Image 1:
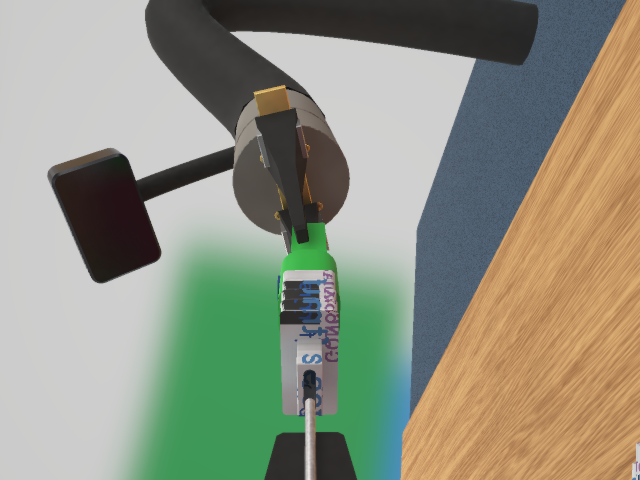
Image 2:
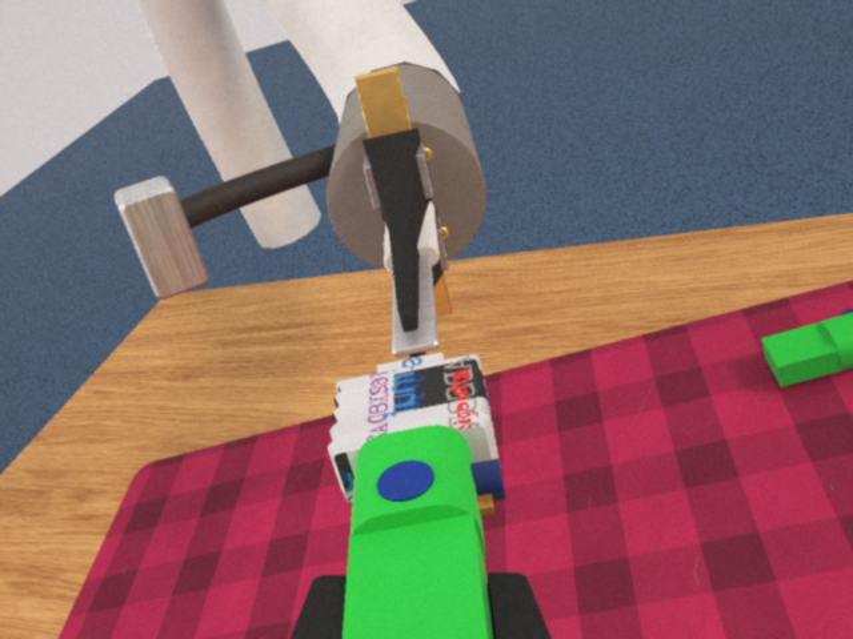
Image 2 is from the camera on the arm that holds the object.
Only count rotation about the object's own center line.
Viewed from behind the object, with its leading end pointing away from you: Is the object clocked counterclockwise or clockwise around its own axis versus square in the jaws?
counterclockwise

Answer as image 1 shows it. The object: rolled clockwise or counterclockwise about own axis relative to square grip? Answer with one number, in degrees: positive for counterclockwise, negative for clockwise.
-12

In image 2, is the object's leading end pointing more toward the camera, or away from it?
away
